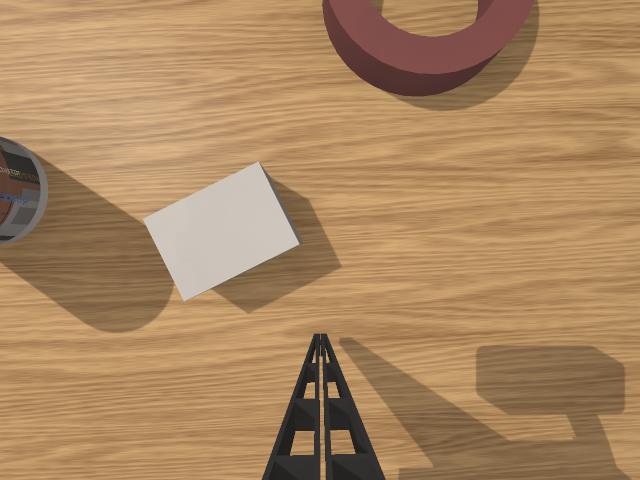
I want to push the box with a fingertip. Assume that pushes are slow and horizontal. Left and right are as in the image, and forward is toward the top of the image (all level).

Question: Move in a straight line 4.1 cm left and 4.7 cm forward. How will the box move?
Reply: It slides along with almost no turn.

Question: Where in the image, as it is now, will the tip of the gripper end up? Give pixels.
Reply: (244, 249)

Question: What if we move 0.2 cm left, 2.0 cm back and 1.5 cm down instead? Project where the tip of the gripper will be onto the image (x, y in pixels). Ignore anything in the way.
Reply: (316, 362)
